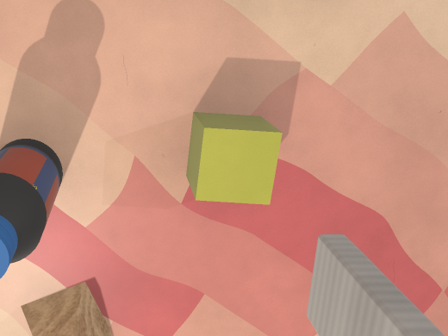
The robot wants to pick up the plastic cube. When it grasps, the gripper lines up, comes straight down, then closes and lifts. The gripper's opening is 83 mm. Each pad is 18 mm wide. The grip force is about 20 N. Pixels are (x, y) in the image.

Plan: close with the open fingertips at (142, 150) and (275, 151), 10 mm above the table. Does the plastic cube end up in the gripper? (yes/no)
yes
